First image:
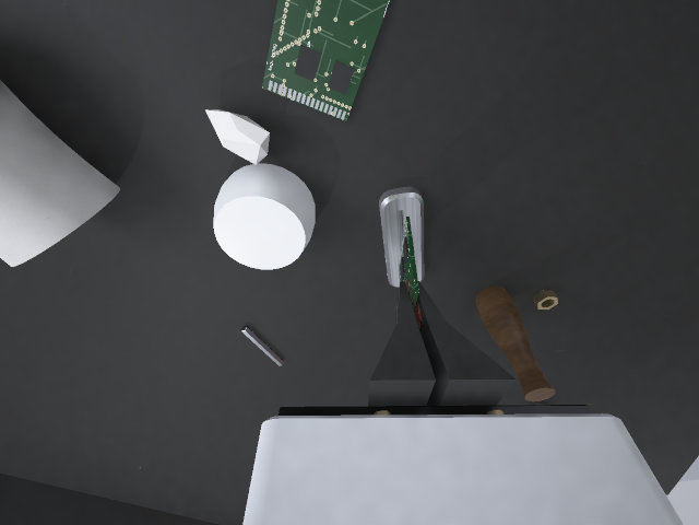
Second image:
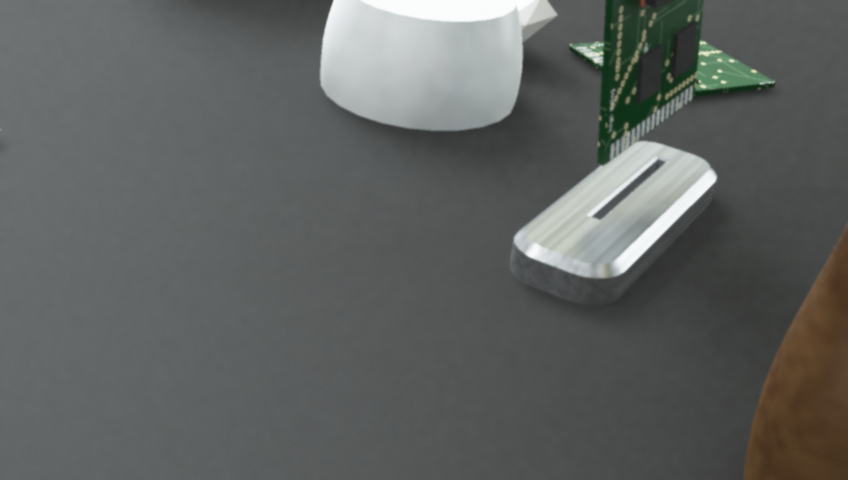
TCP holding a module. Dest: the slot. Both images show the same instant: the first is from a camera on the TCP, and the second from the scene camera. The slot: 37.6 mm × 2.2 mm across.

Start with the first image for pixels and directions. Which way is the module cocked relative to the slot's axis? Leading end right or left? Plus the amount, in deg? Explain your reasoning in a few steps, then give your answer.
Leading end at (403, 243)
20 mm back along its center line: (406, 273)
If it were straight, that would be at (410, 268)
The difference has a component of 4.6 px left
At about 2.12 px/mm, that's 4.6 / 2.12 = 2.2 mm
Its back end leans asin(2.2 / 20) = 6° that way, so its leading end points right
Final answer: 6 deg right
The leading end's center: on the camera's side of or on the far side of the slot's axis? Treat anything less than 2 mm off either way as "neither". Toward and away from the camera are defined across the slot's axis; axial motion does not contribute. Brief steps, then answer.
The first image: leading end at (403, 243), slot at (402, 239)
The second image: leading end at (647, 130), slot at (630, 185)
Let g be the gap along the axis, d the offset away from the first image's camera, and s the offset to the right in the first image
s ≈ 0.1 mm
In the first image it looks 1.9 mm out along the axis: 0.61 g + 0.79 d = 1.9
In the second image it looks 12.2 mm out along the axis: 0.91 g - 0.41 d - 0.06 s = 12.2
Solving: g = 10.8 mm, d = -5.9 mm
Final answer: Camera's side
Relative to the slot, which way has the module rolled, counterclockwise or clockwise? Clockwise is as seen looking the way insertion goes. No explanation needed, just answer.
Clockwise
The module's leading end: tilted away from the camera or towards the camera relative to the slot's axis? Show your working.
If it were straight, the module would be seen about 39° from end-on
It's seen about 46° from end-on
Its back end leans 46 - 39 = 7° away from the camera, so its leading end points towards the camera
Final answer: Towards
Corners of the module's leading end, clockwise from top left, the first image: (406, 216), (409, 216), (401, 266), (398, 266)
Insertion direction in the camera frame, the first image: [-0.03, -0.67, 0.74]
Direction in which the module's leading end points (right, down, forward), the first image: [0.04, -0.78, 0.63]
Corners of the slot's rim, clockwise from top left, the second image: (590, 215), (658, 156), (667, 159), (600, 218)
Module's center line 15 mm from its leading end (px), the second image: (652, 65)
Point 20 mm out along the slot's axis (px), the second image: (649, 98)
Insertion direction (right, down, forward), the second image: [-0.12, 0.87, 0.48]
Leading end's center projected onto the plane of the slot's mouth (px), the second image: (637, 175)
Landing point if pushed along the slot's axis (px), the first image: (400, 231)
